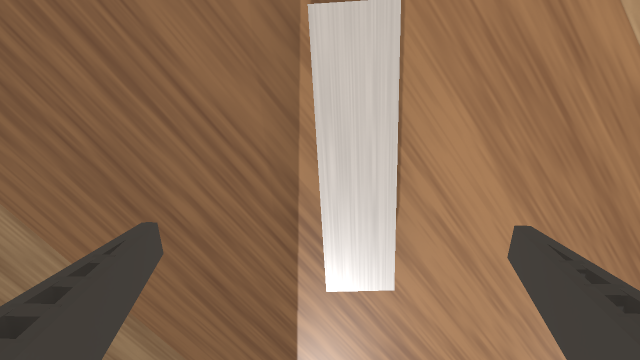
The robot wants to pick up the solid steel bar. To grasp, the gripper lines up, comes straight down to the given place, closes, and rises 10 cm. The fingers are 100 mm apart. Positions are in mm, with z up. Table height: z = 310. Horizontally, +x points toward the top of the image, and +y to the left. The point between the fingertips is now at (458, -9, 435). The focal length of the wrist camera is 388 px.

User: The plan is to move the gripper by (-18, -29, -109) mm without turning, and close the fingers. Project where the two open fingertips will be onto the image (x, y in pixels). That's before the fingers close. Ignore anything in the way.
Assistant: (295, 161) and (475, 162)

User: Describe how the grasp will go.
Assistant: It's held firmly, and lifts cleanly.

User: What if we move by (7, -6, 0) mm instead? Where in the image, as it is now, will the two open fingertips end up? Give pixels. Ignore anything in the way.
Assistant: (176, 218) and (537, 221)

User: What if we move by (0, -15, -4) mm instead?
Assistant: (214, 231) and (555, 235)

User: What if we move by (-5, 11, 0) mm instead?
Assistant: (126, 252) and (467, 256)

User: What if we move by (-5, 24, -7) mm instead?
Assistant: (94, 238) and (416, 242)

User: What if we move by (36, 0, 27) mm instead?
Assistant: (71, 151) and (612, 152)

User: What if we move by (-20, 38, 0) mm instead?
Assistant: (52, 291) and (371, 296)

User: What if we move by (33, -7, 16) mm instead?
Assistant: (135, 150) and (607, 152)

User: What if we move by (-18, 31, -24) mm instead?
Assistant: (111, 242) and (385, 245)
